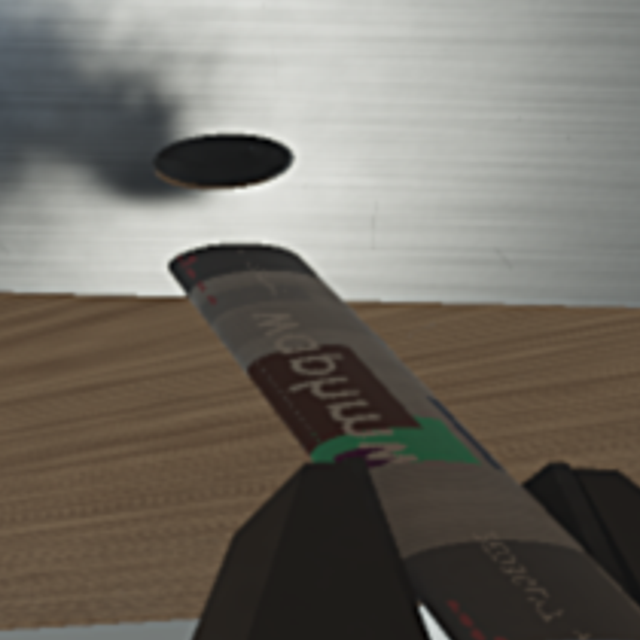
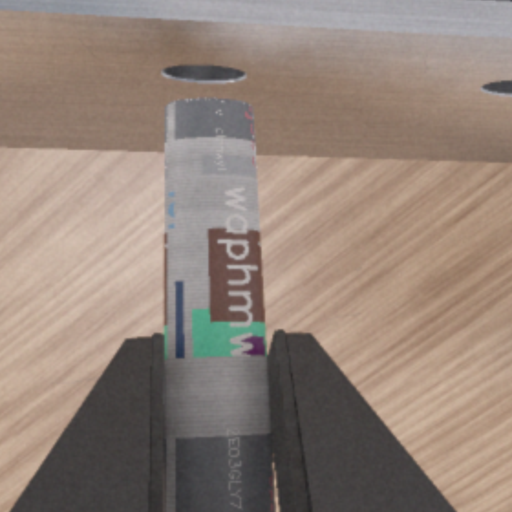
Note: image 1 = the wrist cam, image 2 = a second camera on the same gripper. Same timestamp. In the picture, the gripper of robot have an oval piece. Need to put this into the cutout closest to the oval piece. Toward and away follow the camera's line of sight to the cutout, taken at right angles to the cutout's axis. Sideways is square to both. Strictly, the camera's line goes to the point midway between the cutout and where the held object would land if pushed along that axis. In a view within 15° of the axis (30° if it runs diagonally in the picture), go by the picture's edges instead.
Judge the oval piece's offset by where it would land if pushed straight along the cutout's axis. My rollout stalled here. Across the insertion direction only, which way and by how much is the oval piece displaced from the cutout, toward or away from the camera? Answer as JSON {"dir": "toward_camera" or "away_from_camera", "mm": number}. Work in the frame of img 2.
{"dir": "toward_camera", "mm": 6.4}
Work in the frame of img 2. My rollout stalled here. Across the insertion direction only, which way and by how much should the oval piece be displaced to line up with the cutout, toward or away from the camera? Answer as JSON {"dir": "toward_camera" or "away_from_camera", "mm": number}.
{"dir": "away_from_camera", "mm": 6.4}
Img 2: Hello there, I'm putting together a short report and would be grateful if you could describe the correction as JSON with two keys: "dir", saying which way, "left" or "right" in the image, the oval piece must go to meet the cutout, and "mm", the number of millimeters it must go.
{"dir": "left", "mm": 0.8}
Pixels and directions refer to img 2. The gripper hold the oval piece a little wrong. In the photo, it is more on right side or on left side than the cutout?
Right side
